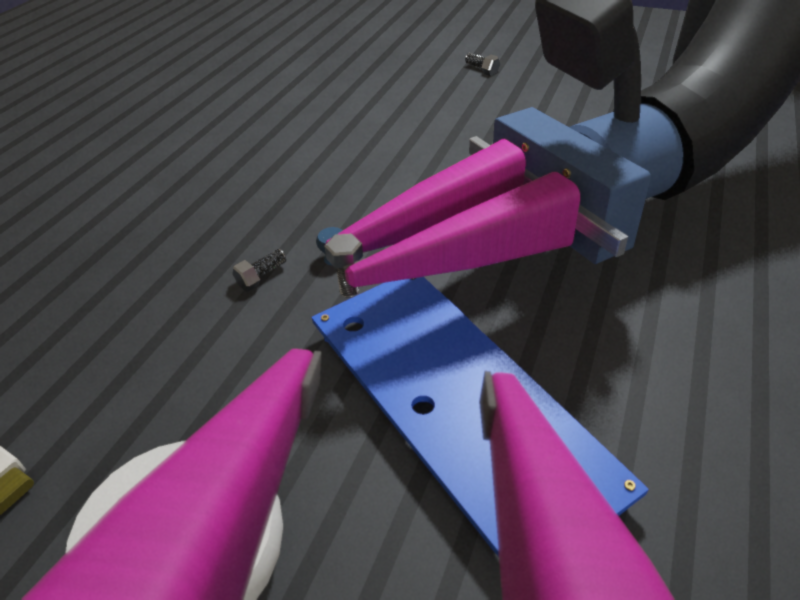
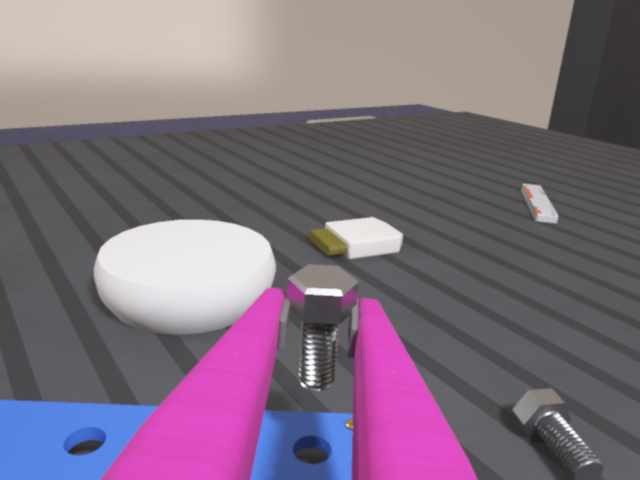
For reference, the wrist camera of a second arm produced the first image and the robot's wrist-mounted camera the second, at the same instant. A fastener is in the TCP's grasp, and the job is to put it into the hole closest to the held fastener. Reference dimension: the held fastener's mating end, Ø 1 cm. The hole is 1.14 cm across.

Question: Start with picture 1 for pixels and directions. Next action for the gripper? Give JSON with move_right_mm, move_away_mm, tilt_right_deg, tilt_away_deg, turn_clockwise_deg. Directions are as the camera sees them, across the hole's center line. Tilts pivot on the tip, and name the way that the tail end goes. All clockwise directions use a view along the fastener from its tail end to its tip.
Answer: {"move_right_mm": 0.1, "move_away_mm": -0.1, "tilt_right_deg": 0, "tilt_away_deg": 0, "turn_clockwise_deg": 0}
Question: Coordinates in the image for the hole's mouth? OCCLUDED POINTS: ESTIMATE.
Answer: (353, 323)
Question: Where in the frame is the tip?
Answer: (349, 291)
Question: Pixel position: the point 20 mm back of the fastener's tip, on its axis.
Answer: (345, 261)
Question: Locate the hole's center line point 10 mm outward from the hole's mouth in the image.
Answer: (351, 310)
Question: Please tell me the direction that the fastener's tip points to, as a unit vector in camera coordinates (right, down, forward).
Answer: [0.04, 0.72, 0.69]
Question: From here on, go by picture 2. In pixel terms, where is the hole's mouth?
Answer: (312, 449)
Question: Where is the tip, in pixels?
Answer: (316, 380)
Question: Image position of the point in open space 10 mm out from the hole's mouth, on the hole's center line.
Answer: (313, 421)
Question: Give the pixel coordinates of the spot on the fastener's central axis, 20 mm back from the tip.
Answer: (320, 317)
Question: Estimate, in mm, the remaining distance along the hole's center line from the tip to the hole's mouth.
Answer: 24 mm
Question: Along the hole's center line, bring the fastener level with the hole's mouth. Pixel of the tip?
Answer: (312, 449)
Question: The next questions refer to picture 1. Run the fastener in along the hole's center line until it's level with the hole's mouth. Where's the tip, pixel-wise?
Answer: (353, 323)
